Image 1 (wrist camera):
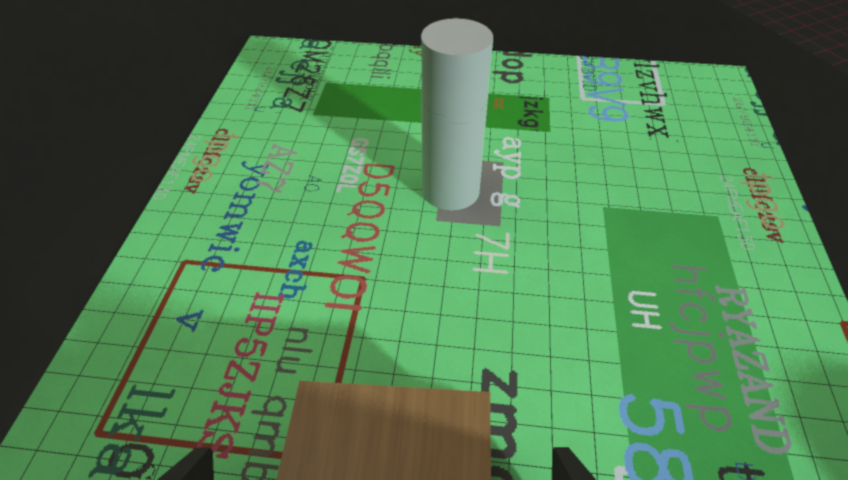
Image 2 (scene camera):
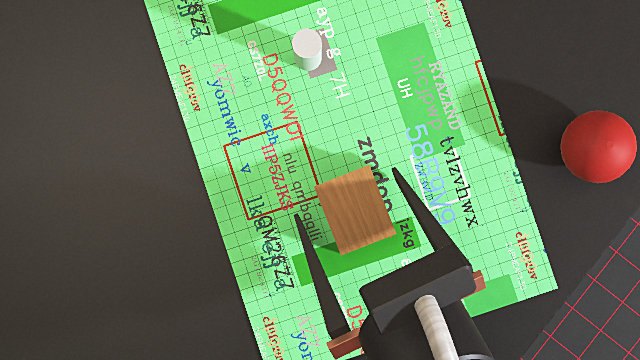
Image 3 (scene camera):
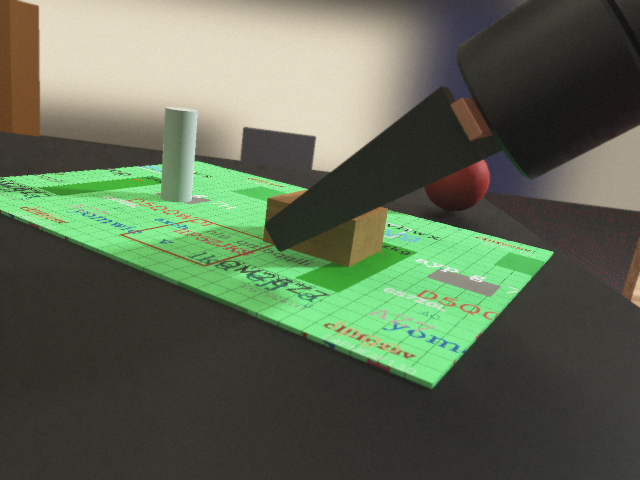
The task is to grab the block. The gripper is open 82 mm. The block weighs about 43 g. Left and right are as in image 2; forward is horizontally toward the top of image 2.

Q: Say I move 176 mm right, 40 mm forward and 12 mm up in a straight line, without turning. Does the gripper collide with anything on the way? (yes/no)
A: yes
